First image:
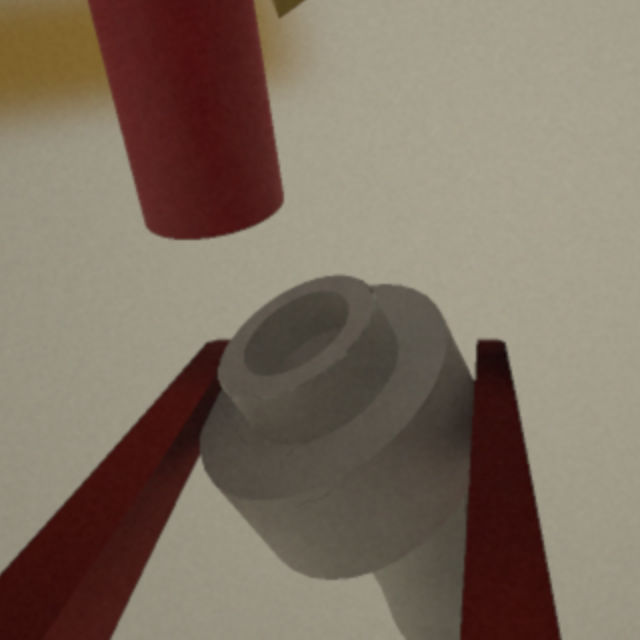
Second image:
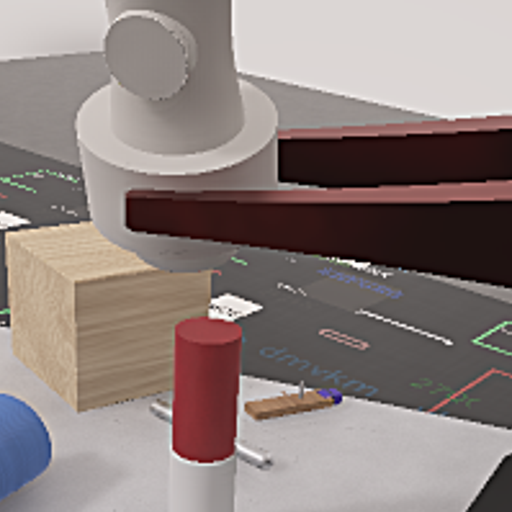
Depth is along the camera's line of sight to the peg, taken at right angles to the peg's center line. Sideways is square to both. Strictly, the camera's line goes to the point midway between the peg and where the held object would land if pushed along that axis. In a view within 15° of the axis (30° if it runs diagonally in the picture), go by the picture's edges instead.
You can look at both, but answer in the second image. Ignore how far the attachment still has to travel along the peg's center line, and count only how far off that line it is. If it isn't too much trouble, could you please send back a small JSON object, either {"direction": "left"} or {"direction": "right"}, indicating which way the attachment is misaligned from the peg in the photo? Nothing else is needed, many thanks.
{"direction": "left"}

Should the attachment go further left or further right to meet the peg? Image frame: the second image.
right

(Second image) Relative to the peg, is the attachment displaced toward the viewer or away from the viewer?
Toward the viewer

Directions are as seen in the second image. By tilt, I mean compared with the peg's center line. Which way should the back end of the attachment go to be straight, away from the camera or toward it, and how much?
Away from the camera, 18 degrees.

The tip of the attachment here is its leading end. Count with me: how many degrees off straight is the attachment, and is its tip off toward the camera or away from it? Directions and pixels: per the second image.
18 degrees, away from the camera.

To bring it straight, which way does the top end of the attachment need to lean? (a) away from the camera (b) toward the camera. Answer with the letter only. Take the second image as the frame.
a

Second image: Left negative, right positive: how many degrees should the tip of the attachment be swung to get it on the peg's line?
-5°
